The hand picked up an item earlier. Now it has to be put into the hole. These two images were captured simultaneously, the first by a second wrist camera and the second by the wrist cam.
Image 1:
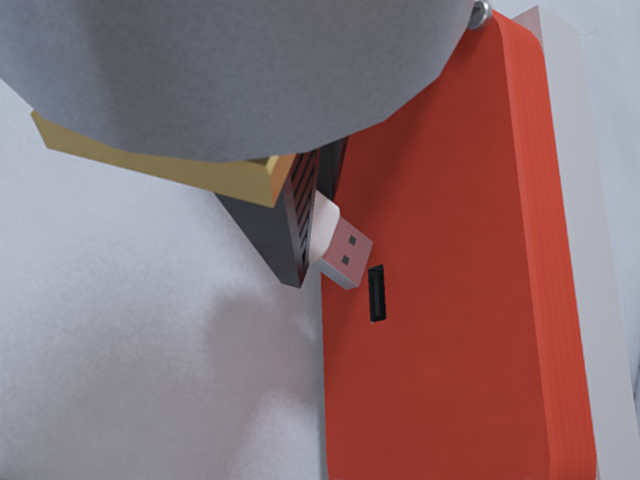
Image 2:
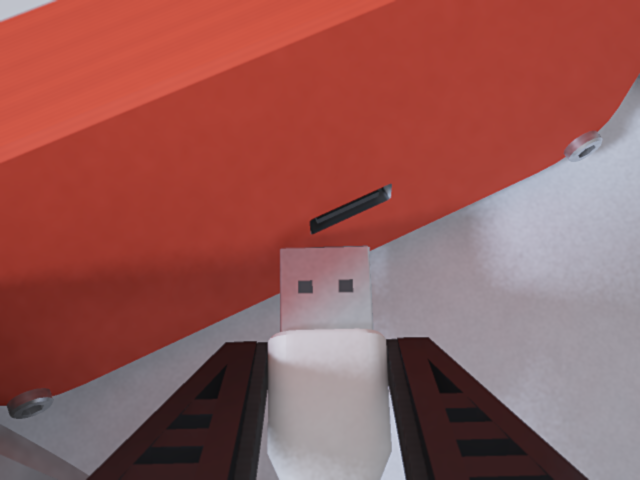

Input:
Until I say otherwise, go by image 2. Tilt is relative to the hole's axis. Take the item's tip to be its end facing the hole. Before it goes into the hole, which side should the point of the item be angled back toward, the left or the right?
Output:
It should be angled back toward the left.
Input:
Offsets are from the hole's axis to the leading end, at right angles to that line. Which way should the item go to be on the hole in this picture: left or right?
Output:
right
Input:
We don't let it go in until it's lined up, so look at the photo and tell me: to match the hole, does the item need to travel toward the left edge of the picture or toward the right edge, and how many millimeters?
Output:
Toward the right edge, 6.0 mm
